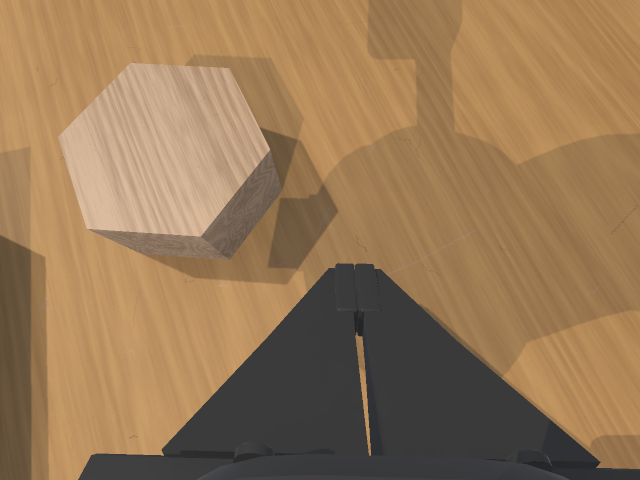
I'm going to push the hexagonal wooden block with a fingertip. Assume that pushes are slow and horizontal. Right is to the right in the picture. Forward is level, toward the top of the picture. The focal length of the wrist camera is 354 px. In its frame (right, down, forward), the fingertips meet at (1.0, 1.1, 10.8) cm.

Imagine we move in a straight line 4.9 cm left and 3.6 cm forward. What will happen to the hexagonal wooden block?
It slides along with almost no turn.
